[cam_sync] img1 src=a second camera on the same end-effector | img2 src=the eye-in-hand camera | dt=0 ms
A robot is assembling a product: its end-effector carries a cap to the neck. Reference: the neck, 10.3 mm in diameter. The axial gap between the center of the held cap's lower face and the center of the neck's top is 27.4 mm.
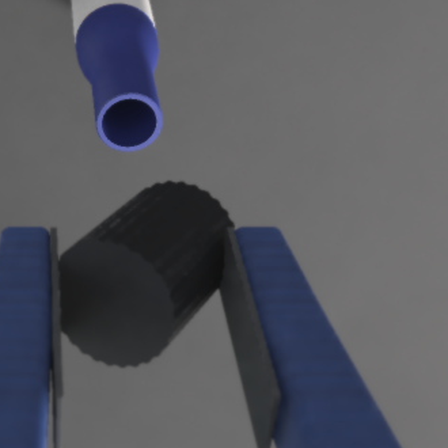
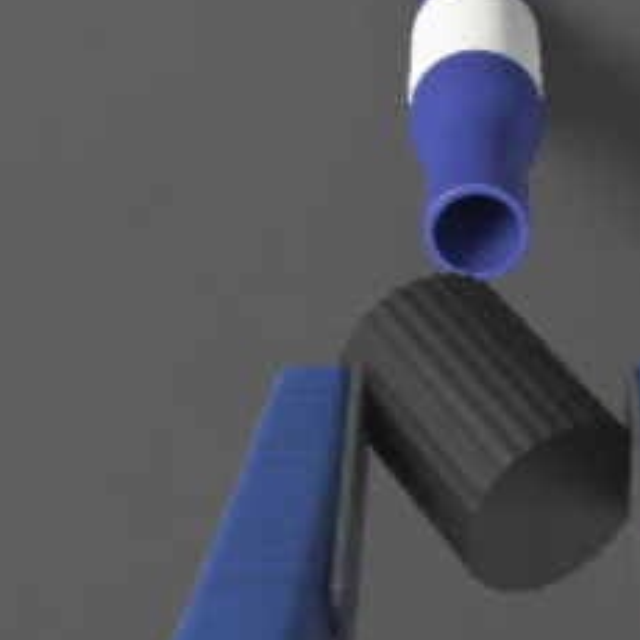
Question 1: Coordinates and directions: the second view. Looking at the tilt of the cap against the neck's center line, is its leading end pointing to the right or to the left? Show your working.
Leading end at (421, 354)
20 mm back along its center line: (546, 497)
If it were straight, that would be at (416, 485)
The difference has a component of 130.8 px to the right
At about 13.06 px/mm, that's 130.8 / 13.06 = 10.0 mm
Its rear end leans asin(10.0 / 20) = 30° that way, so its leading end points to the left
So: Left

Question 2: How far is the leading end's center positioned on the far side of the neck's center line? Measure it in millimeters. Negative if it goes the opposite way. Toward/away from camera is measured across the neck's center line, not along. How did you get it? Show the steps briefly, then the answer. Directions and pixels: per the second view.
The second view: leading end at (421, 354), neck at (477, 233)
The first view: leading end at (179, 238), neck at (129, 123)
Let g be the gap along the axis, d the offset away from the second view's camera, and s the offset to the right in the second view
s ≈ -4.8 mm
In the second view it looks 10.1 mm out along the axis: 0.44 g + 0.9 d + 0.02 s = 10.1
In the first view it looks 16.3 mm out along the axis: 0.49 g - 0.85 d - 0.21 s = 16.3
Solving: g = 27.5 mm, d = -2.1 mm
So: -2.1

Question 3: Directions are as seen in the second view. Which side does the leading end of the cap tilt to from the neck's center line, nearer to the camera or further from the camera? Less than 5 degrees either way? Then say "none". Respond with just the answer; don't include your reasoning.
Nearer

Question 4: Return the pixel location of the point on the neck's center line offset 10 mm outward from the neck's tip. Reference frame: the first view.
(134, 156)

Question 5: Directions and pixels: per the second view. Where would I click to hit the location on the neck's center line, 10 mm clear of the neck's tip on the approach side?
(477, 282)

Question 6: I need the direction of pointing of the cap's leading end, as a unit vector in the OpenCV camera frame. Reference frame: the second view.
[-0.51, -0.56, 0.65]

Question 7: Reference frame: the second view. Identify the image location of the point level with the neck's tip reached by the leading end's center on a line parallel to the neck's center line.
(427, 212)

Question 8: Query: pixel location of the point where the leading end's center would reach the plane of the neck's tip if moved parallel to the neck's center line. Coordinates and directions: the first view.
(158, 136)

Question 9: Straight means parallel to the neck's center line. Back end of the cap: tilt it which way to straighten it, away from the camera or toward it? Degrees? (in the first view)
Away from the camera, 18°

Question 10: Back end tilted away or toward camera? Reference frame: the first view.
toward
